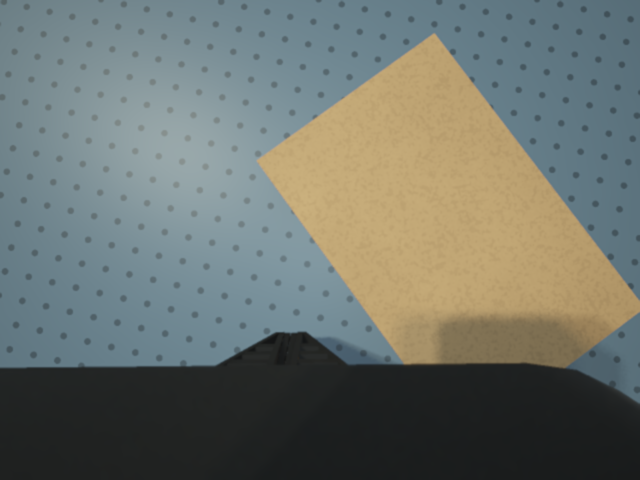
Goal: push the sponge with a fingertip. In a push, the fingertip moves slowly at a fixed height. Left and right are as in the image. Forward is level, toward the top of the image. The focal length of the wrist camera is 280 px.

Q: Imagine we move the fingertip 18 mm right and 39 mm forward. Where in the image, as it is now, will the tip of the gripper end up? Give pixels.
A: [344, 222]

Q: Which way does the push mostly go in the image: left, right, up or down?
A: up

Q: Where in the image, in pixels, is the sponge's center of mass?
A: [429, 235]

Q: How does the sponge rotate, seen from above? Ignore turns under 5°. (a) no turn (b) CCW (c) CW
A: c

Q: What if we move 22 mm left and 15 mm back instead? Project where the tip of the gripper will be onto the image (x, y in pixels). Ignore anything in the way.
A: [225, 384]

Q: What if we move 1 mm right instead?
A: [294, 338]
